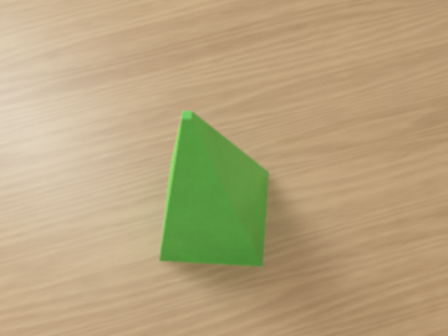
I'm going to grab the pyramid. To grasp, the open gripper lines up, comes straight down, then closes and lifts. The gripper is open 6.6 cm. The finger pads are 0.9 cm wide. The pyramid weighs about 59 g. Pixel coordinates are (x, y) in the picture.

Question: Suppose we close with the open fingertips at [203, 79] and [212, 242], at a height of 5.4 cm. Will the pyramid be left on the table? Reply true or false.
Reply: false
